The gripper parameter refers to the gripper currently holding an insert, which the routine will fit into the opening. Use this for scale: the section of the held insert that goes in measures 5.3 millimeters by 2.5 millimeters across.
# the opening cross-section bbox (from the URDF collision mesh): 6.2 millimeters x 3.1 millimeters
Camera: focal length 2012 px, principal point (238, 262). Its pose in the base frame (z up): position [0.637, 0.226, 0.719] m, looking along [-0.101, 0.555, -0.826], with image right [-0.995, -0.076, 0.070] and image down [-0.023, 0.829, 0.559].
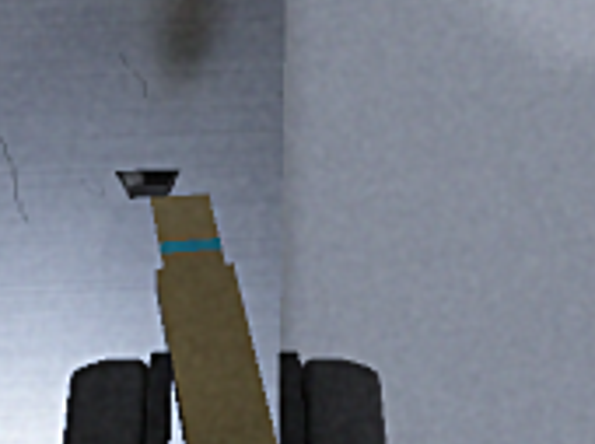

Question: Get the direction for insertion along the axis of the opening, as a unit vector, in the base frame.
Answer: [0.00, 0.00, -1.00]
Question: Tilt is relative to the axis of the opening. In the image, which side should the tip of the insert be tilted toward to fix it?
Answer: Right
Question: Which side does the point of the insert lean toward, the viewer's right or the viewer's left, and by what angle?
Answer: The viewer's left, 4°
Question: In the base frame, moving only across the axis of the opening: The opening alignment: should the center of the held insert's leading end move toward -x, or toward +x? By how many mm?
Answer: 2 mm +x
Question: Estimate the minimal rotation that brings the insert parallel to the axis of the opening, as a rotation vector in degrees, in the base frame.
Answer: [-1, 4, 0]
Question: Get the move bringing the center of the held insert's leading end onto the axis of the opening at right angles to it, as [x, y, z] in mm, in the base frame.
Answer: [2.3, 2.9, 0.0]
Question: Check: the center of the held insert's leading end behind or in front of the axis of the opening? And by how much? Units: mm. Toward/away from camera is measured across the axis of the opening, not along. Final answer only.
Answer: 3 mm in front
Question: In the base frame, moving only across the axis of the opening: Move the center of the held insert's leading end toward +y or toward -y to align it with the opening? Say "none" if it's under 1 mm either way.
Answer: +y
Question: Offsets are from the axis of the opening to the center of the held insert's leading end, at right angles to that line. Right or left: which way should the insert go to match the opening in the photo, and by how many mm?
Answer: Left, 3 mm
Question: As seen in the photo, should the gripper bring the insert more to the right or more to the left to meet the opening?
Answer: It should bring it more to the left.
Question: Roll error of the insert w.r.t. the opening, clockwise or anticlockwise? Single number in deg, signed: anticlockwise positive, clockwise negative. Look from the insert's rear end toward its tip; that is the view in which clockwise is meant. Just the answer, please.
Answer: 0
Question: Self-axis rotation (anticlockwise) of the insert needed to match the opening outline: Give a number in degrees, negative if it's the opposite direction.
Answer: 0
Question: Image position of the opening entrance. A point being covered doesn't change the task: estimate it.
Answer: (148, 183)
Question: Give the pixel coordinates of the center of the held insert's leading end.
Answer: (179, 206)
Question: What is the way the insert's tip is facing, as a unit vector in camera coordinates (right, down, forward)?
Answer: [-0.13, -0.54, 0.83]
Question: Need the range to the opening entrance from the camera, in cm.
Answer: 18.8 cm
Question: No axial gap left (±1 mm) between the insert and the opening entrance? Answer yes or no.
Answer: No
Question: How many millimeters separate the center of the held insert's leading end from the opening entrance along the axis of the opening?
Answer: 8 mm
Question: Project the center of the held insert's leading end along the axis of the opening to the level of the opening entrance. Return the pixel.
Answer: (175, 158)
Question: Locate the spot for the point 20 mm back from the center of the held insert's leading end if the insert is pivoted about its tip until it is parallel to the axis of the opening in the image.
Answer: (190, 339)
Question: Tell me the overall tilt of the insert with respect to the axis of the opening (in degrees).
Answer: 4
